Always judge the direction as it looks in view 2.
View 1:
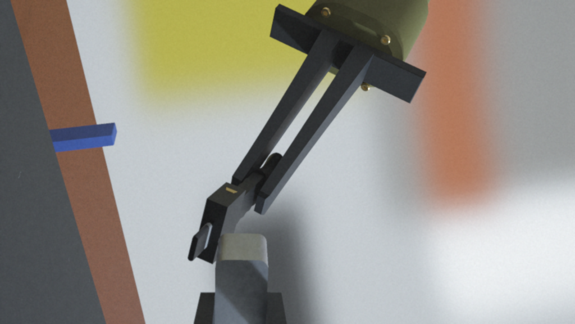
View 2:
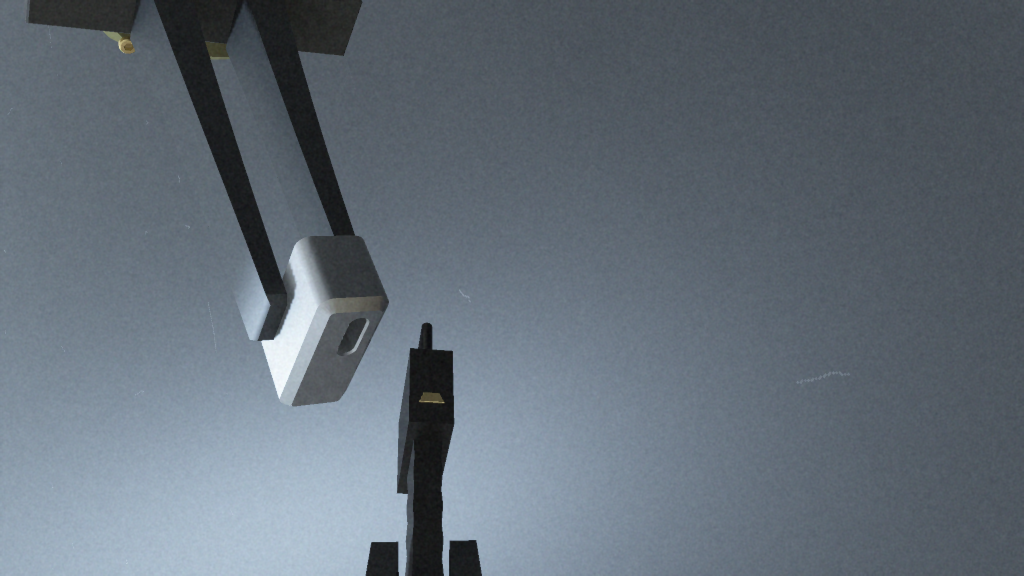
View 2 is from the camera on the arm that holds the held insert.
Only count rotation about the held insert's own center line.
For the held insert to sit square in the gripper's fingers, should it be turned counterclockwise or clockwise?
counterclockwise

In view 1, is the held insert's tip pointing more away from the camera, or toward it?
toward
